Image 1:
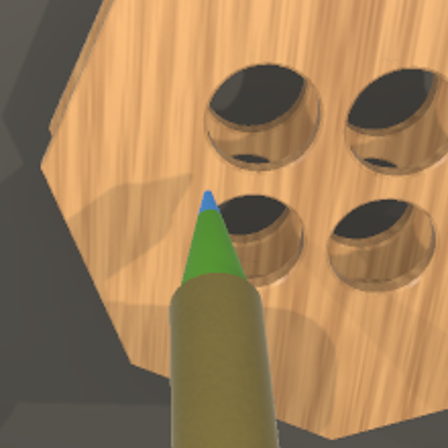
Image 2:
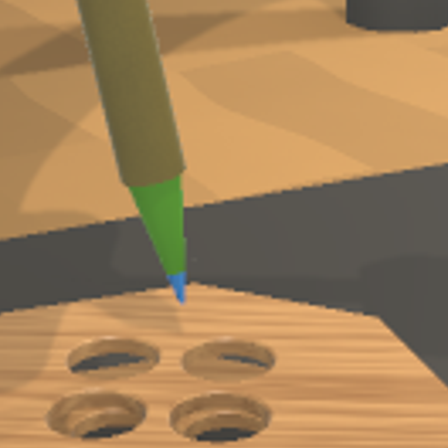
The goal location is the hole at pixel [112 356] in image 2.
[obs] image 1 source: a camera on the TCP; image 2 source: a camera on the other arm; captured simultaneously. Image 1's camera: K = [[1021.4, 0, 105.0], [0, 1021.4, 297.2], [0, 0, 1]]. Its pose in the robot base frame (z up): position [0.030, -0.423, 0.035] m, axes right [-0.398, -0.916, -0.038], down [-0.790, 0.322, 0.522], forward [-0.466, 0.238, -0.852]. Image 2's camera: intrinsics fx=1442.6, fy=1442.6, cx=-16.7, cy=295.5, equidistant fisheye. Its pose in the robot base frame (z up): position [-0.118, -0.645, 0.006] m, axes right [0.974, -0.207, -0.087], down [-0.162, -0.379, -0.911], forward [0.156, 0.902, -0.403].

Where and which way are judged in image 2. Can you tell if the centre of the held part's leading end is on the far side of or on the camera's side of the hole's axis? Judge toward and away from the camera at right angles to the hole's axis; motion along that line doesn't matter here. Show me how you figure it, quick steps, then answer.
Image 2: leading end at x=182, y=302, hole at x=112, y=356
Image 1: leading end at x=207, y=193, hole at x=250, y=244
Let g be the gap along the axis, d the offset away from image 2's camera, and s the offset to the right in image 2
s ≈ 13.9 mm
In image 2 it looks 9.7 mm out along the axis: 0.89 g + 0.45 d - 0.01 s = 9.7
In image 1 it looks -5.1 mm across the axis (right is positive): -0.99 d + 0.11 s = -5.1
Solving: g = 7.7 mm, d = 6.7 mm
Final answer: Far side

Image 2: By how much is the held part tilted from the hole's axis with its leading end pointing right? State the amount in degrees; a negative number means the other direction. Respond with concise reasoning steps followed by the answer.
Leading end at x=182, y=302
50 mm back along its center line: x=124, y=54
If it were straight, that would be at x=172, y=49
The difference has a component of 47.4 px left
At about 5.53 px/mm, that's 47.4 / 5.53 = 8.6 mm
Its tail end leans asin(8.6 / 50) = 10° that way, so its leading end points right
Final answer: 10

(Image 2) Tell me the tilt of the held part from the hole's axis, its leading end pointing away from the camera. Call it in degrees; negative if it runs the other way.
-1

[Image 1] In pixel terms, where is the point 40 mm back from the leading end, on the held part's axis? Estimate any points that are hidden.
x=220, y=379

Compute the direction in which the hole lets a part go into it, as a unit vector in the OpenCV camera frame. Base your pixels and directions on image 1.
[0.04, -0.52, 0.85]

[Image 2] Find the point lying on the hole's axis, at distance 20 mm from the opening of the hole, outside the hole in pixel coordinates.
x=107, y=260

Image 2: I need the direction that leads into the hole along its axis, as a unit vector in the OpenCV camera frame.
[0.09, 0.91, 0.40]

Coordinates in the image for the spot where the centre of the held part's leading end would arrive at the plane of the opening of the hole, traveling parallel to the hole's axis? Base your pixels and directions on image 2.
x=183, y=338

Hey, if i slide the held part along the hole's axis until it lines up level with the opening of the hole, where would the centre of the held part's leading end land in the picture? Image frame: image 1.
x=205, y=172

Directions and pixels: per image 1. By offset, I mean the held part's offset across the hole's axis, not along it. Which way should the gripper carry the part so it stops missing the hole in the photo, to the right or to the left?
It should carry it to the right.

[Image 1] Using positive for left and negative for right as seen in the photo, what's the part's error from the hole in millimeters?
+5.6 mm

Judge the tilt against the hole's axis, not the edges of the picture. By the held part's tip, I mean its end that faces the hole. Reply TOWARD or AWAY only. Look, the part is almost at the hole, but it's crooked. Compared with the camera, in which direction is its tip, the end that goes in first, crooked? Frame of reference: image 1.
TOWARD

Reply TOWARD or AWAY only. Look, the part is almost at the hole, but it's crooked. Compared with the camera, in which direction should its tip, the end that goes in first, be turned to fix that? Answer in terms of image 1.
AWAY
